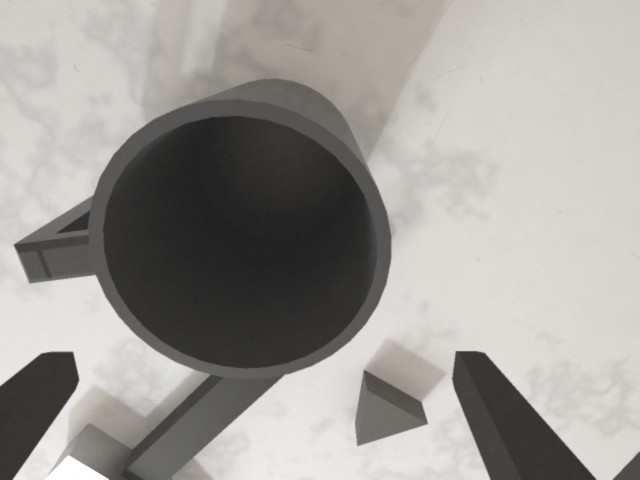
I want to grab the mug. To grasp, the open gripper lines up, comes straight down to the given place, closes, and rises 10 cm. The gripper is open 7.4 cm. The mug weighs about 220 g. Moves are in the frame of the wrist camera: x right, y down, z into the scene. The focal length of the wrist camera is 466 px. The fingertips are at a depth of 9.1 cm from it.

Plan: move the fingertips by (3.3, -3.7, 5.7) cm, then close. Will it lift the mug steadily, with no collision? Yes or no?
Yes

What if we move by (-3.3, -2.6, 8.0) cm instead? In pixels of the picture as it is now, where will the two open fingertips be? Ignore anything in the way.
(101, 235) and (302, 235)

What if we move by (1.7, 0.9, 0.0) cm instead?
(162, 414) and (539, 413)
